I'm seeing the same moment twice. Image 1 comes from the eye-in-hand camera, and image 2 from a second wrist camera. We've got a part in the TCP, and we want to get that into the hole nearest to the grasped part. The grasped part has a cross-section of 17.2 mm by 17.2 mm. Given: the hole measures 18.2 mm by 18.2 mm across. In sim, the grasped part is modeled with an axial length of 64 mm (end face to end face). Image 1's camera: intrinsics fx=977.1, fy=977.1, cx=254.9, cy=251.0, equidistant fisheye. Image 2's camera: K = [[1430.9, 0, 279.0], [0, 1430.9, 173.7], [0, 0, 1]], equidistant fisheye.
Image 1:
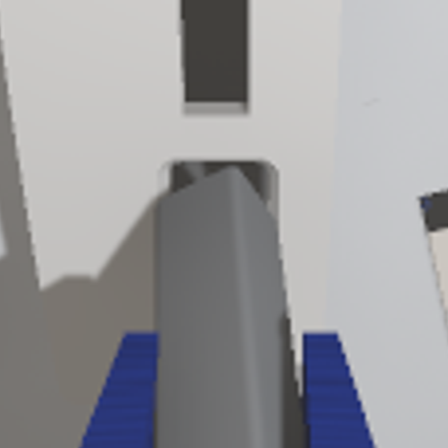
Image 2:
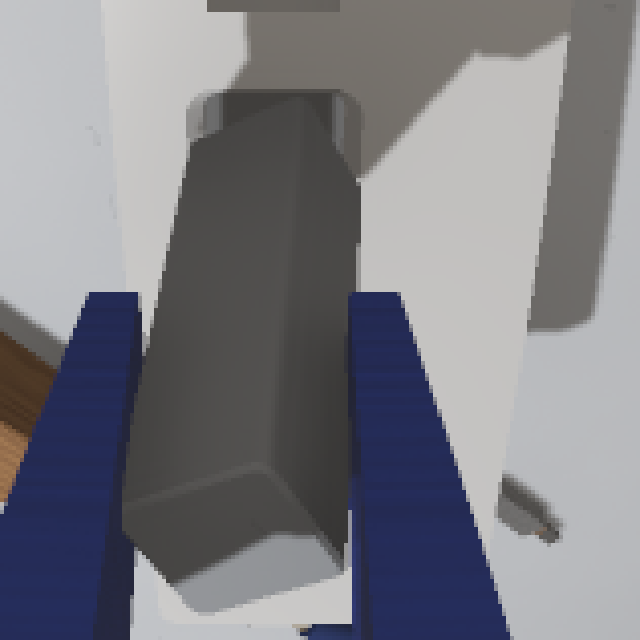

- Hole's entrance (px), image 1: [218, 209]
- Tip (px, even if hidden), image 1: [217, 213]
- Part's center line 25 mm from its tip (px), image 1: [223, 309]
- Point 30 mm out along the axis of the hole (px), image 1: [213, 317]
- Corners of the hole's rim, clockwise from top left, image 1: [167, 168], [268, 167], [267, 248], [172, 248]
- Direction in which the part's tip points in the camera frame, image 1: [-0.07, -0.66, 0.75]
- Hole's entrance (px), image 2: [274, 159]
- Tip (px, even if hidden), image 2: [276, 168]
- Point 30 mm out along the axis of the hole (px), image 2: [273, 319]
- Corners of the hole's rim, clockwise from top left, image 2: [201, 101], [346, 101], [342, 214], [206, 214]
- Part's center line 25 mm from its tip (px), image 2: [261, 289]
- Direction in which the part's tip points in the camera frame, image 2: [0.07, -0.56, 0.83]
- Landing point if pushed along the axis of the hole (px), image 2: [276, 160]
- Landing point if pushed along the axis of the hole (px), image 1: [217, 208]
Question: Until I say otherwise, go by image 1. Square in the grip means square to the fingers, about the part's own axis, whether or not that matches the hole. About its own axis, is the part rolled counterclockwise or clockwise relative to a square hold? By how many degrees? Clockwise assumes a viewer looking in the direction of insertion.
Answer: 28° counterclockwise
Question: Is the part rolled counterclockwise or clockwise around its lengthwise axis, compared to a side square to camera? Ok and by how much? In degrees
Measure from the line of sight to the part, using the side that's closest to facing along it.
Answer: 27° counterclockwise
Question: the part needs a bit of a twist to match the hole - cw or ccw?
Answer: cw
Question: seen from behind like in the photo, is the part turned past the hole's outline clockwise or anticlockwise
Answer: anticlockwise
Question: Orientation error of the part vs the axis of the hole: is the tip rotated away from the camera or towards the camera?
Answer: Towards
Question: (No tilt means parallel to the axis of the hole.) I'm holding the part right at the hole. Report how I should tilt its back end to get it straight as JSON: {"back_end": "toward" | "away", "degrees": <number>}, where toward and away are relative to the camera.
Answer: {"back_end": "toward", "degrees": 3}
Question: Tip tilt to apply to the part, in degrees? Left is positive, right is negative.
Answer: -4°
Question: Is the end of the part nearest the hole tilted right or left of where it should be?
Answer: left
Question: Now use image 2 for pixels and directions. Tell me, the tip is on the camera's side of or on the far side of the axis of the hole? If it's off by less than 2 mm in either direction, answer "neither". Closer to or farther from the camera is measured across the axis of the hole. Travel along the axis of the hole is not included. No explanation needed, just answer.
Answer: neither
